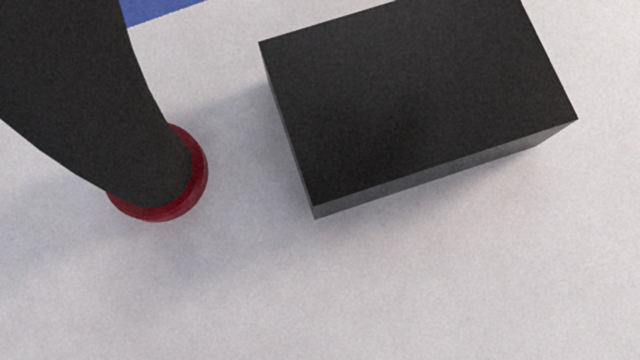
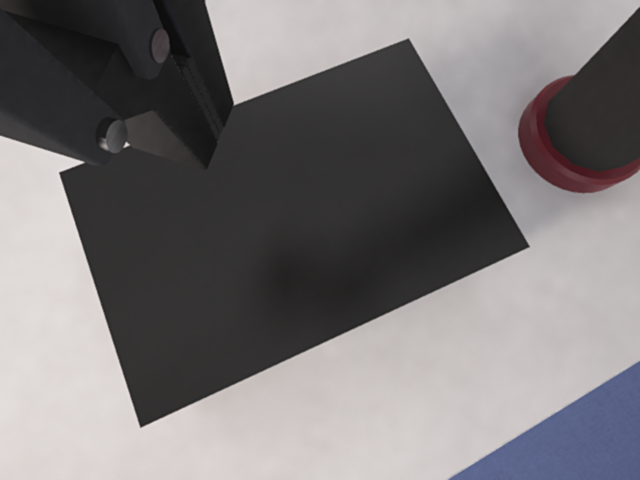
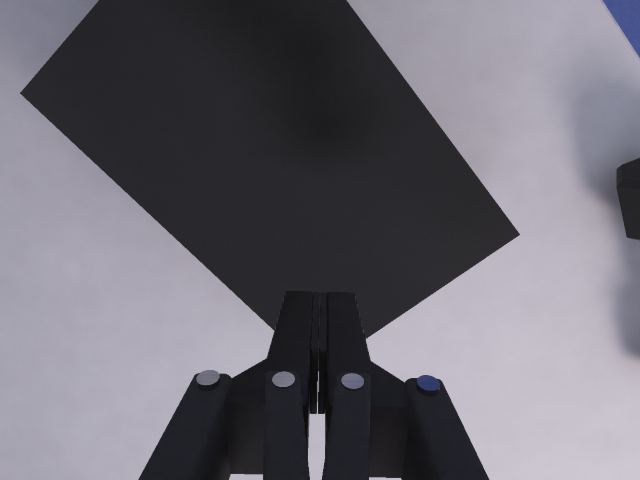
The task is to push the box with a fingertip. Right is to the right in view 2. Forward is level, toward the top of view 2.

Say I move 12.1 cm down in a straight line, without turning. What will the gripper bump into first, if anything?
The box
